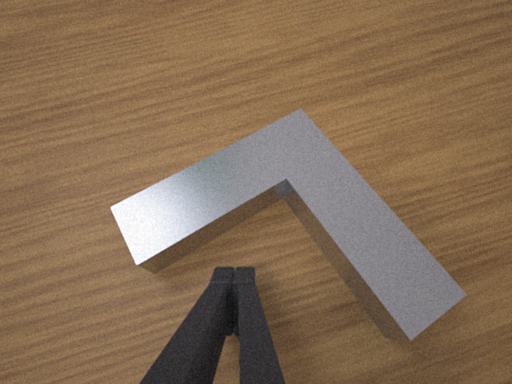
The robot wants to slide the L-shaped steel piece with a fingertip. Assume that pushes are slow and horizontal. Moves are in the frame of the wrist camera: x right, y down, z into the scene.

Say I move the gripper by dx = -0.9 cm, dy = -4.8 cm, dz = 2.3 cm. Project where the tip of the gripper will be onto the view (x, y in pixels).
(220, 181)

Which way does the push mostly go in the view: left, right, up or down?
up

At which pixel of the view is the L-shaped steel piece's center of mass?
(284, 208)

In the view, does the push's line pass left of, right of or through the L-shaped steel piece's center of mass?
Left of it

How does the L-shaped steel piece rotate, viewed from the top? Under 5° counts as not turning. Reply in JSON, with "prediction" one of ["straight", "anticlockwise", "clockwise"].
{"prediction": "clockwise"}

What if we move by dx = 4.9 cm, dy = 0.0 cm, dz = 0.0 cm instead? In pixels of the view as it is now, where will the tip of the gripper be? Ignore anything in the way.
(349, 291)

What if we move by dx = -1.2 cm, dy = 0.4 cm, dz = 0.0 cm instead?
(206, 300)
